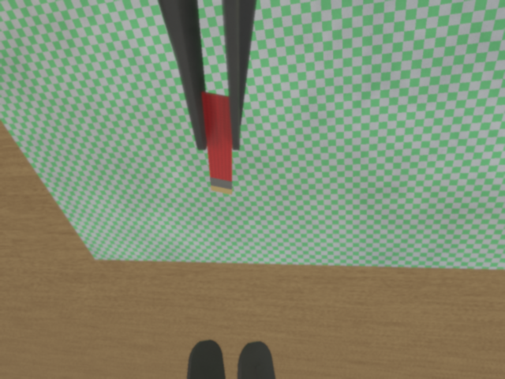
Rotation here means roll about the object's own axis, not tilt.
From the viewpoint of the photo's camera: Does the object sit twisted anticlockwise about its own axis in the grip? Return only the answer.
No
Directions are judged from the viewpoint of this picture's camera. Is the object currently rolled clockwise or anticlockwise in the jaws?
Clockwise
